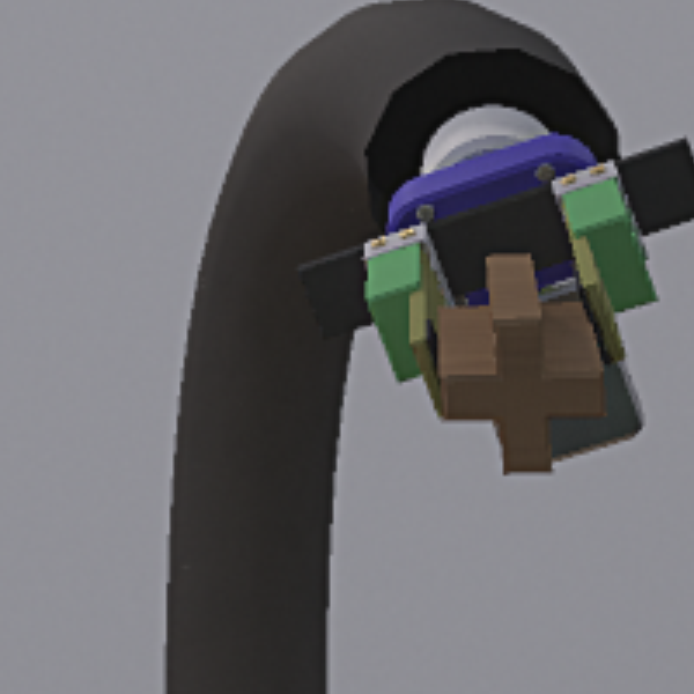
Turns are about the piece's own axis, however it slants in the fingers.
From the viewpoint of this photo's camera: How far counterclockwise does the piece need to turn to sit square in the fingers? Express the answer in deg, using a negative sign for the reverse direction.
+16
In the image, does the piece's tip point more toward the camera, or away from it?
Toward
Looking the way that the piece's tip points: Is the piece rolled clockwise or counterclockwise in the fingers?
Counterclockwise
